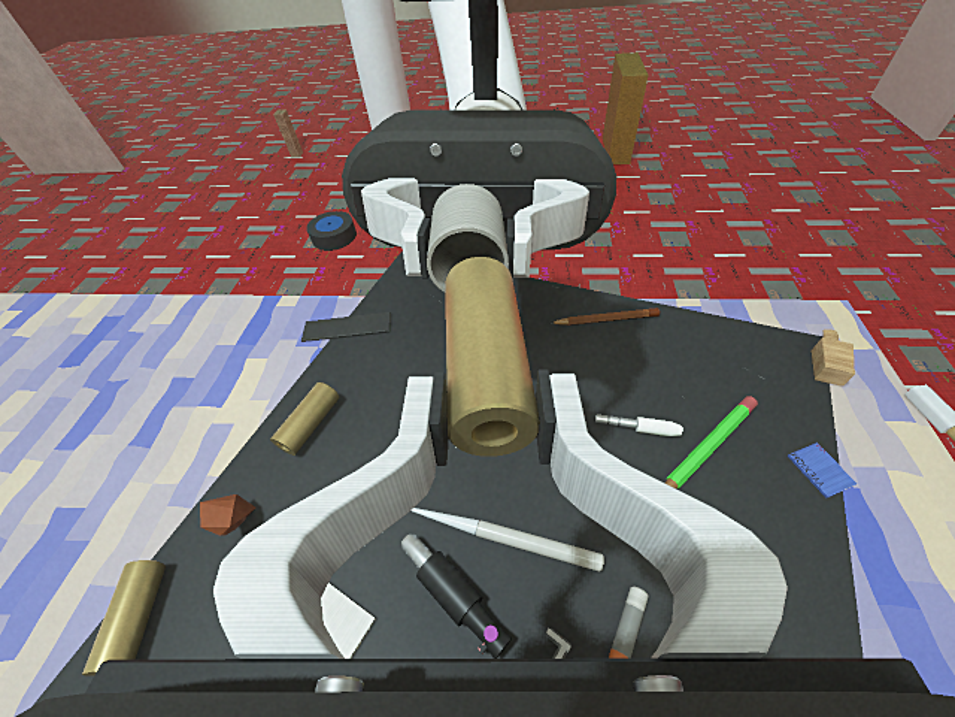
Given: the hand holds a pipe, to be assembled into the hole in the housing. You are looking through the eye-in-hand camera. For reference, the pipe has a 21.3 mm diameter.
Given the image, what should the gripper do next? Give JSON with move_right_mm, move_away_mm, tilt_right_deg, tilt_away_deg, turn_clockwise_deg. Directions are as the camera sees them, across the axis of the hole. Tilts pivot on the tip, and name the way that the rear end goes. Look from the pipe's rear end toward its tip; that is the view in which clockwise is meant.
{"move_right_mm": -3.5, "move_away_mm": -0.5, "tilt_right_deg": -2, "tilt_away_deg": -2, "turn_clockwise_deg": 0}
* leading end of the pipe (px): (479, 285)
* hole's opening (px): (467, 265)
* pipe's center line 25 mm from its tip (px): (484, 341)
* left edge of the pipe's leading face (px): (445, 287)
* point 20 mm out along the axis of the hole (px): (468, 302)
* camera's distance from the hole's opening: 14.3 cm
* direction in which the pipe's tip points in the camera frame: [-0.07, -0.73, 0.68]
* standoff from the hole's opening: 11.0 mm
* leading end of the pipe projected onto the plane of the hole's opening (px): (478, 266)
